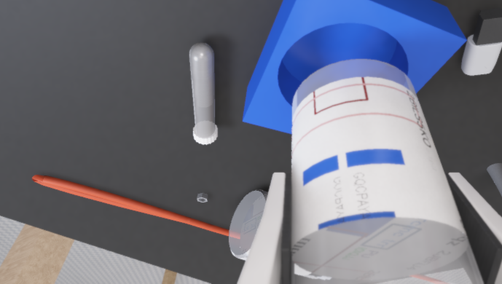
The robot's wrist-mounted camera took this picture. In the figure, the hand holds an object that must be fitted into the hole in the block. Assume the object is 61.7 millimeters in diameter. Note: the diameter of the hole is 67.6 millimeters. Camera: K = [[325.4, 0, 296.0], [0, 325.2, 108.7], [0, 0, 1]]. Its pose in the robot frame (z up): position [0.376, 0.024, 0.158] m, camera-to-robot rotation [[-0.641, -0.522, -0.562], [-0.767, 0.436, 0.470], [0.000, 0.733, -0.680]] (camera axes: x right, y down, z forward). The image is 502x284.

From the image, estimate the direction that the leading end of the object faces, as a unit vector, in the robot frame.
[0.00, 0.00, -1.00]

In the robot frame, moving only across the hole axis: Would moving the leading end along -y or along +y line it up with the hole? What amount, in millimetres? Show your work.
Move right ≈ -3.2 mm, along [-0.46, -0.89, 0.00]
Move to the far side ≈ -7.9 mm, along [-0.89, 0.46, 0.00]
y: -3.2 × -0.89 + -7.9 × 0.46 = -0.8 mm
Answer: 0.8 mm -y

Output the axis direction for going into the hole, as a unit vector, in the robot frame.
[0.00, 0.00, -1.00]

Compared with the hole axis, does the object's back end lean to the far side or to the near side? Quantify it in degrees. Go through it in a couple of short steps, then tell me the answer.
Leading end at (352, 103)
50 mm back along its center line: (366, 191)
If it were straight, that would be at (366, 191)
The difference has a component of 0.0 px to the far side
At about 1.18 px/mm, that's 0.0 / 1.18 = 0.0 mm
Its back end leans asin(0.0 / 50) = 0° that way
Answer: 0 deg

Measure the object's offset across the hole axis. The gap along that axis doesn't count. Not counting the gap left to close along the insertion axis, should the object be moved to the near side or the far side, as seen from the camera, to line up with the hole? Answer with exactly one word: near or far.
near

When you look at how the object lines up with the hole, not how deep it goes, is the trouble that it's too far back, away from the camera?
Yes

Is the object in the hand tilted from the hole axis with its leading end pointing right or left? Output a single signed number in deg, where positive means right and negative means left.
0

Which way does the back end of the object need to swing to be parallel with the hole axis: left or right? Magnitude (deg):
0 deg
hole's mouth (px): (342, 79)
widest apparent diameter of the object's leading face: 114 px
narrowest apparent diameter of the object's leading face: 77 px
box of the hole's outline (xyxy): [277, 22, 408, 121]
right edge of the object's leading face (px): (409, 95)
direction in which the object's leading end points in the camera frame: [0.00, -0.73, 0.68]

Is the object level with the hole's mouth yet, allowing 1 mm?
no
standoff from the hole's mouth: 11.1 mm
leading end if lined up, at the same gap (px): (344, 94)
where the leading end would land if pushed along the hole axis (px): (349, 88)
